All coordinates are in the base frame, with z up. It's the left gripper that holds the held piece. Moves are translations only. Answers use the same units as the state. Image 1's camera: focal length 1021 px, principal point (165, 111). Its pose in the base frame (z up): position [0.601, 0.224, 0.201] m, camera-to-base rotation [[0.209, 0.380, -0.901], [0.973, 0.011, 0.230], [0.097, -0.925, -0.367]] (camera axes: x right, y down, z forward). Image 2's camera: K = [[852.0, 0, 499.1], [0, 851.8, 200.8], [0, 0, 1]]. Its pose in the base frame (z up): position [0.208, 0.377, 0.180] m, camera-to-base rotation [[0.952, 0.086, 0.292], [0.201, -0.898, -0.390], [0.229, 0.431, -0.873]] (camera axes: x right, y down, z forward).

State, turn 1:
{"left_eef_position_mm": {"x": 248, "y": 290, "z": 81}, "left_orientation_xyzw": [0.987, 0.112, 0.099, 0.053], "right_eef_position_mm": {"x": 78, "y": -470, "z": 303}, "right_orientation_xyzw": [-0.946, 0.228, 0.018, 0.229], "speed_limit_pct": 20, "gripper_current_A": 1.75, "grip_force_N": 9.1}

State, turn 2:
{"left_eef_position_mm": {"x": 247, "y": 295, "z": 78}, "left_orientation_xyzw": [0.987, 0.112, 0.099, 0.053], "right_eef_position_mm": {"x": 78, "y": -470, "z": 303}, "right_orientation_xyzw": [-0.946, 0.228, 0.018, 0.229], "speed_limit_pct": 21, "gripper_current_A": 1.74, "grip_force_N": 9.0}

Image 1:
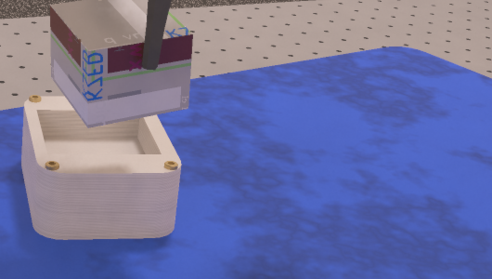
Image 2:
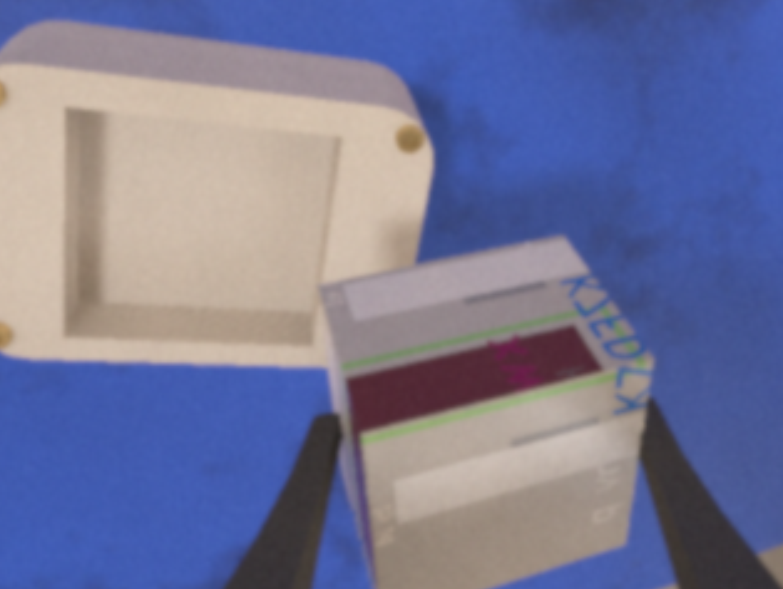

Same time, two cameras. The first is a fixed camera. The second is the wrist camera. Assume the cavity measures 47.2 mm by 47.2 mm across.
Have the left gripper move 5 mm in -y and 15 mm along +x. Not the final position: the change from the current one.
{"x": 15, "y": -5, "z": 0}
